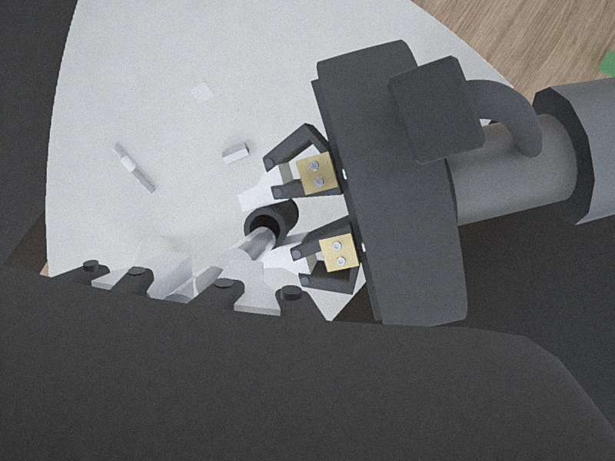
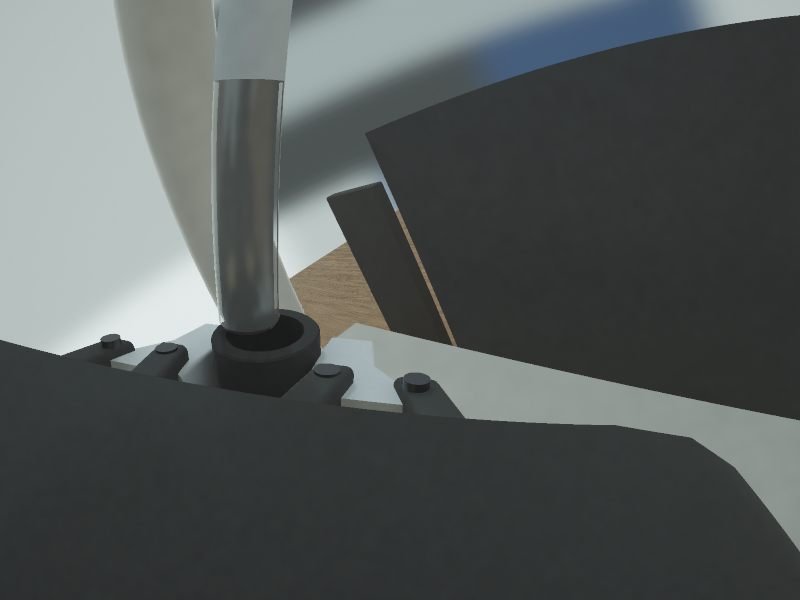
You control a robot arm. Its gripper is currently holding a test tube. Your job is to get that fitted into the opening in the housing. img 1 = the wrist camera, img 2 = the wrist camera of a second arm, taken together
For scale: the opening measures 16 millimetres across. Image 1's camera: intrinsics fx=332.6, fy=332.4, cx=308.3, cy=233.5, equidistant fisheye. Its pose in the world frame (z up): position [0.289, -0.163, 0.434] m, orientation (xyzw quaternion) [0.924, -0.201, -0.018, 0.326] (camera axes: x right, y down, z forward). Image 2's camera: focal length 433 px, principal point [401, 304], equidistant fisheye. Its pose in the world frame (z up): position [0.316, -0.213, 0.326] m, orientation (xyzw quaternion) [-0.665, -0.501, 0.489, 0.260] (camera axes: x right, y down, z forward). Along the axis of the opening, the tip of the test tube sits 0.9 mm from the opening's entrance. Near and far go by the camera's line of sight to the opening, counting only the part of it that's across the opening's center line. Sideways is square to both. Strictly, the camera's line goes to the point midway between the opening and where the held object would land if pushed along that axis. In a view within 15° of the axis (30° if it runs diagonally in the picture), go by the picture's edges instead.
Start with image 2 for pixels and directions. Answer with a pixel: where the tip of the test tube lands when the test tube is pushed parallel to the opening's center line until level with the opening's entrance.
[249, 325]
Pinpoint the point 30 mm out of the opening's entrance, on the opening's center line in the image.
[255, 179]
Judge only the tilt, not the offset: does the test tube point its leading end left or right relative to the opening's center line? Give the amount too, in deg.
left, 3°
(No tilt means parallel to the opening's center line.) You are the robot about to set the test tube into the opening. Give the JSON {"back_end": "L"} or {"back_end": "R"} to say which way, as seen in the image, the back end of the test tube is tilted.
{"back_end": "R"}
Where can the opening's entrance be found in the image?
[265, 331]
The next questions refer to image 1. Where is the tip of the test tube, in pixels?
[263, 238]
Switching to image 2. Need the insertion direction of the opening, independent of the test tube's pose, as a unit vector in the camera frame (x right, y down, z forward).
[-0.05, 0.91, 0.41]
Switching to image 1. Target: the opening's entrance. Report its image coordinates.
[264, 230]
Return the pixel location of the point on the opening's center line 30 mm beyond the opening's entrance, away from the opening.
[249, 246]
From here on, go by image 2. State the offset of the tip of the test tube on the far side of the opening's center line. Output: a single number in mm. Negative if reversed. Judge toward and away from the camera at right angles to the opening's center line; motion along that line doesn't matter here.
+3.3
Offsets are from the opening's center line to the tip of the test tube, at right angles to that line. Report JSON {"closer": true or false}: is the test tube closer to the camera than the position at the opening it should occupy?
{"closer": false}
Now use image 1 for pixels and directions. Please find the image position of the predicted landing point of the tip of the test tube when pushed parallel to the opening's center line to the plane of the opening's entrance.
[264, 238]
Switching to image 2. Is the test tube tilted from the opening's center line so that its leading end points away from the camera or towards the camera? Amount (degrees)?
away, 2°
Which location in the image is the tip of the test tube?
[249, 321]
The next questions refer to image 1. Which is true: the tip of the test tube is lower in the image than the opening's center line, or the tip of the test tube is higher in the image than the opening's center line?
lower
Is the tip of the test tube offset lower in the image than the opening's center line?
yes
